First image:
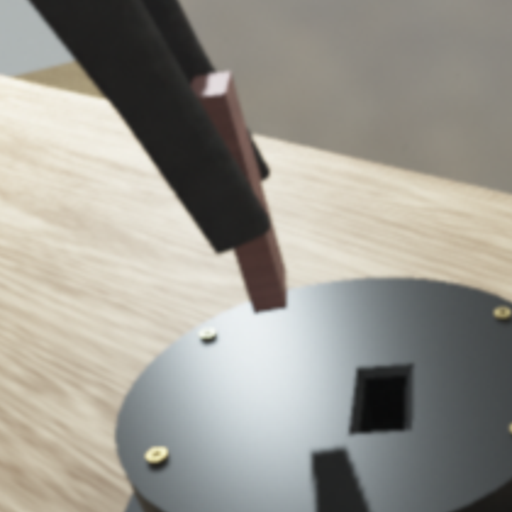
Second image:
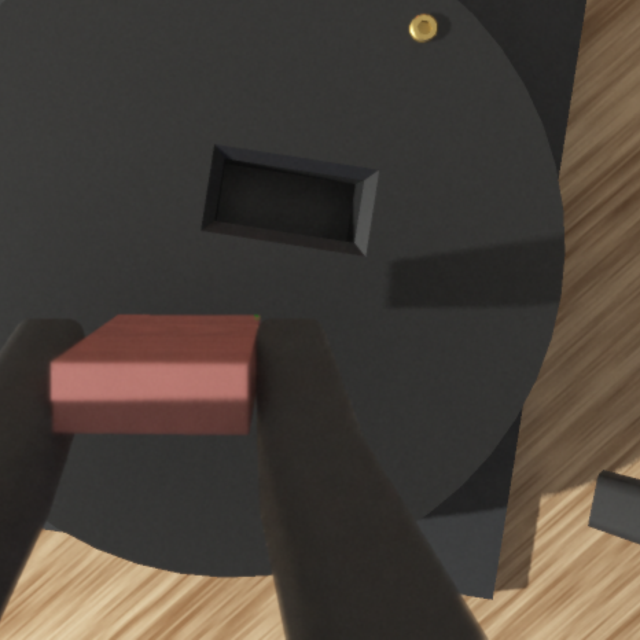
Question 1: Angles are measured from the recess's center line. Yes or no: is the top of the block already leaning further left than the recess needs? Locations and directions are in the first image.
yes

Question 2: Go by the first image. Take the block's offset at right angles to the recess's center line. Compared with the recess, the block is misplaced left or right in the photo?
Left

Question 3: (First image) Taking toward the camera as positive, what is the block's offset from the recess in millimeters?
-16.9 mm

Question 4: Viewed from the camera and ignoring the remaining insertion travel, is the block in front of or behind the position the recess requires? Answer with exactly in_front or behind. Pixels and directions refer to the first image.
behind

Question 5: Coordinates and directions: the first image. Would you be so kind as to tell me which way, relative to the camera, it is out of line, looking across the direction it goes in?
Away from the camera

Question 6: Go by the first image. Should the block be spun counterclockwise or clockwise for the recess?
Clockwise

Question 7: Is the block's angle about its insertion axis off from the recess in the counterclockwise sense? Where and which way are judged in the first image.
Yes.

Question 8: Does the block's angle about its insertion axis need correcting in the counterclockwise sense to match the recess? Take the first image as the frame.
No.

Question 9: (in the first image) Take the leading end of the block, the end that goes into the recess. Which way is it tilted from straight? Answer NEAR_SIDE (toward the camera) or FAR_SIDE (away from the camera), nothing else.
NEAR_SIDE

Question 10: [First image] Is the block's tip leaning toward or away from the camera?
It's leaning toward the camera.
